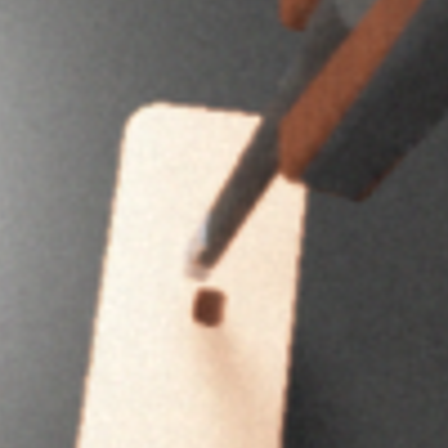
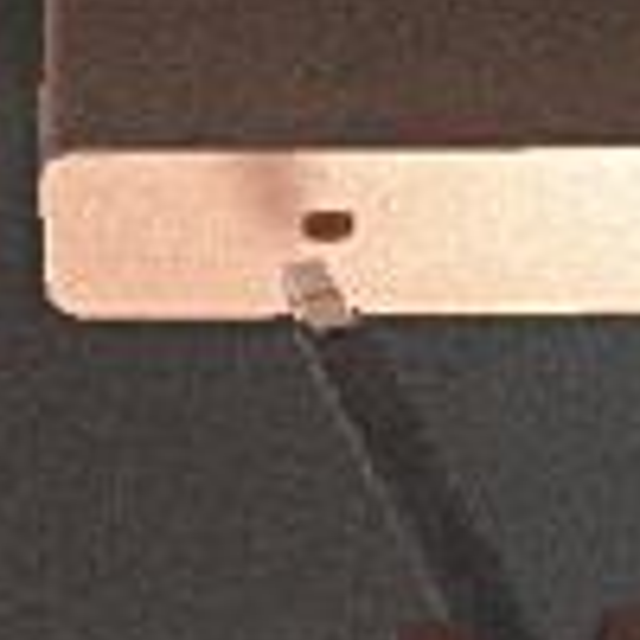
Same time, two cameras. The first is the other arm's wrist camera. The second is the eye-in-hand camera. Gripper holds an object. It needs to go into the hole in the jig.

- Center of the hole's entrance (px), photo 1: [209, 306]
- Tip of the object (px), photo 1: [197, 262]
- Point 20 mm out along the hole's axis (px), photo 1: [226, 213]
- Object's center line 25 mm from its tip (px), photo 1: [241, 191]
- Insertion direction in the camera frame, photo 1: [0.00, 0.41, 0.91]
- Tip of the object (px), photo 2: [301, 274]
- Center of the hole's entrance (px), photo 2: [328, 226]
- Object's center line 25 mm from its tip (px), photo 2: [380, 421]
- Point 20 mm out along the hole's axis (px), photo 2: [342, 363]
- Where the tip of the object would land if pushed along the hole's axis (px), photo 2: [298, 242]
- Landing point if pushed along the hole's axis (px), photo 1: [194, 283]
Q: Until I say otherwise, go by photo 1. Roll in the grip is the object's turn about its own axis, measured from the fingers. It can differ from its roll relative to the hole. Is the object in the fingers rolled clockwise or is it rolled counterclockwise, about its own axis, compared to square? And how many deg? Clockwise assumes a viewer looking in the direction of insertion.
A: Unclear from this view: probably between 30° clockwise and 0°. A closer look or another angle would help.
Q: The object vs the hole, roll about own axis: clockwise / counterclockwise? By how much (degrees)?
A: Hard to tell from this view: somewhere between 24° clockwise and 6° counterclockwise. A closer look or another angle would help.
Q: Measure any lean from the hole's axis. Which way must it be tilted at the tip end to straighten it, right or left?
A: right
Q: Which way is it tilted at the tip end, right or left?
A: left
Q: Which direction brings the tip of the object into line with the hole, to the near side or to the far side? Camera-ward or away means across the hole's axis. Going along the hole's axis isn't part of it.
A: Near side
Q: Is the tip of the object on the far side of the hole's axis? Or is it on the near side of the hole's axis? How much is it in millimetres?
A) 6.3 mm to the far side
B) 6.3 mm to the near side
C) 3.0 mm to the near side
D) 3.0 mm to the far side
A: D
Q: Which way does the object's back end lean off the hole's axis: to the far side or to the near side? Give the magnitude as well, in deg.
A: 14° to the near side
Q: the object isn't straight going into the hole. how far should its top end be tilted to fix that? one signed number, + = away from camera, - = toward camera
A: +14°
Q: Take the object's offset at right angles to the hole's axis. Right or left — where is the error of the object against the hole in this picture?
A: Left
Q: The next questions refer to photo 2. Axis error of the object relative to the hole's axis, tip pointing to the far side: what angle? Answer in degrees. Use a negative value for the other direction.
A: 6
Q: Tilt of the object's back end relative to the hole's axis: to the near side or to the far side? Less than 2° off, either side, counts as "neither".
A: Near side
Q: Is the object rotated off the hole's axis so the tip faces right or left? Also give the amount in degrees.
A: 15° left
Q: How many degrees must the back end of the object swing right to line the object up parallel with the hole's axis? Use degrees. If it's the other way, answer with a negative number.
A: -15
